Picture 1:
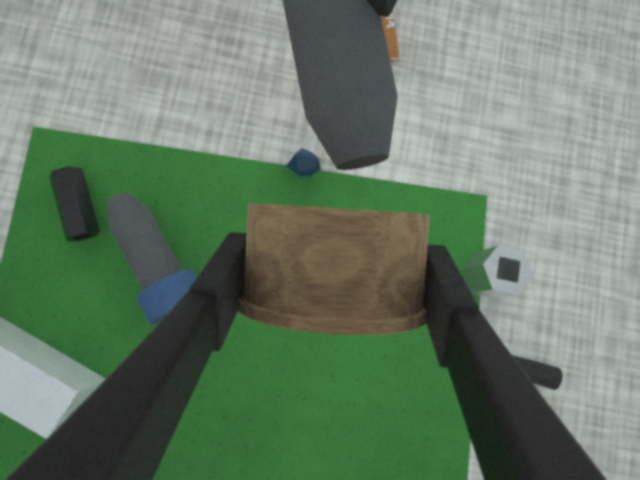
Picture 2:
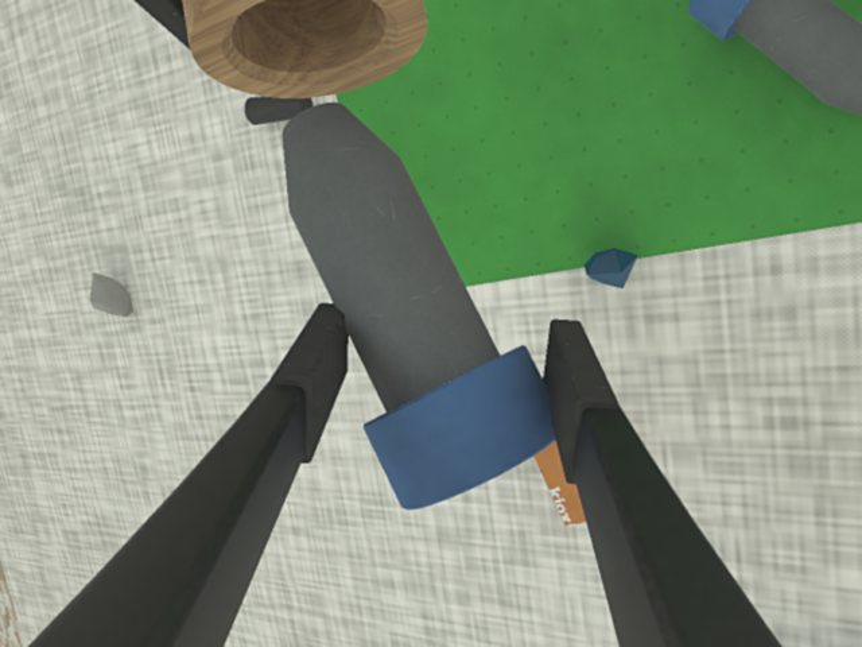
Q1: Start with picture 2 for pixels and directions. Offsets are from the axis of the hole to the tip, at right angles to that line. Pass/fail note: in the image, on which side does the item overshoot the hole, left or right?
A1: Left

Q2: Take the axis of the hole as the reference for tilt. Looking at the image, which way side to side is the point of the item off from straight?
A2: Left

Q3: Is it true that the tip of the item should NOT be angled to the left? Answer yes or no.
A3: yes

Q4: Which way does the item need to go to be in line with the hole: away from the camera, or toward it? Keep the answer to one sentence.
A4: It needs to go toward the camera.

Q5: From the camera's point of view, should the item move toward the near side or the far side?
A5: Toward the near side.
